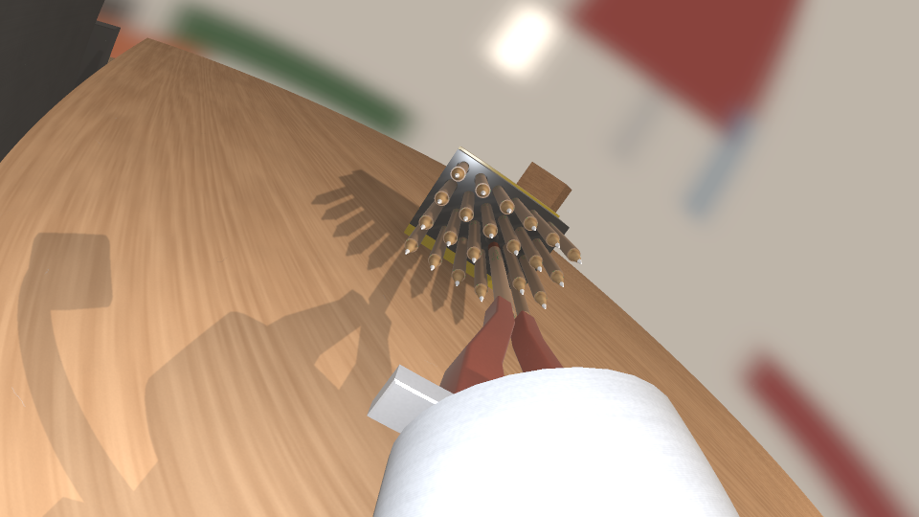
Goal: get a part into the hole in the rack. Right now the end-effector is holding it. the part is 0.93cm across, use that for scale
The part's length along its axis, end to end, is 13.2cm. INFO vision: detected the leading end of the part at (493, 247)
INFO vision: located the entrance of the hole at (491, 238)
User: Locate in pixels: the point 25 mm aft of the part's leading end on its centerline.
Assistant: (495, 257)
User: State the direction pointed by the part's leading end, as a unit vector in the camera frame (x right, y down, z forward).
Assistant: [0.05, -0.31, 0.95]
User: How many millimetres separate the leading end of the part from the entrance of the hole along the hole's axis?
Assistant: Unclear when looking along the axis: roughly 8 to 39 mm. A look from the side would settle it.
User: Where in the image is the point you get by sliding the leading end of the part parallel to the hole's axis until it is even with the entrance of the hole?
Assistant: (491, 237)
